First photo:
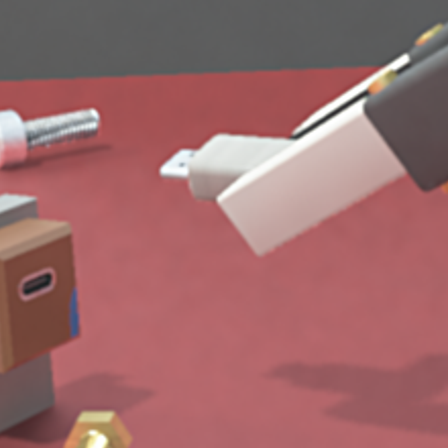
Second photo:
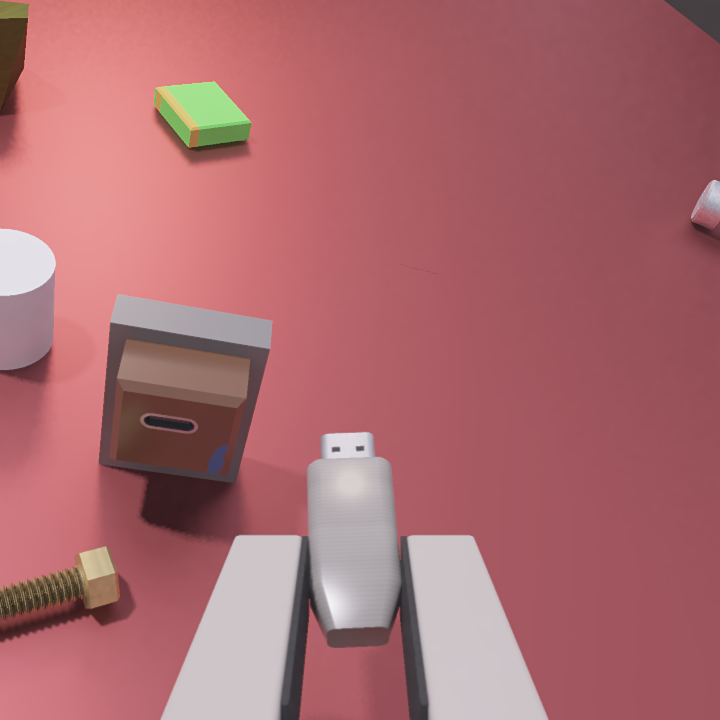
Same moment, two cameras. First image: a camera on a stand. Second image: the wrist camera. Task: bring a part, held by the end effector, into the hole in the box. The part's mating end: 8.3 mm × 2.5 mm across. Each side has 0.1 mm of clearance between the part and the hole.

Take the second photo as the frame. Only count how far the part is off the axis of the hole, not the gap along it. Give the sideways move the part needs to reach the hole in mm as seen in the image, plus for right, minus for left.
-29 mm

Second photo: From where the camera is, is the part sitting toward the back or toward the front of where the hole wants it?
front

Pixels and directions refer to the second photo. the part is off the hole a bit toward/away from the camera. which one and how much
toward, 12 mm

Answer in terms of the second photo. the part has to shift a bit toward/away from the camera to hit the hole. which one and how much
away, 12 mm

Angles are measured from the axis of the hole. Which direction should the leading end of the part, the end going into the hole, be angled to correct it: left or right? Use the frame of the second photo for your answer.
right

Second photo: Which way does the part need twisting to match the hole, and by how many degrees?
Clockwise, 14°

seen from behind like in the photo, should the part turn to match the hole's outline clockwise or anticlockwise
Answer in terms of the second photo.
clockwise

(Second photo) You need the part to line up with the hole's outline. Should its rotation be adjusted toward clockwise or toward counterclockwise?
It should be adjusted toward clockwise.
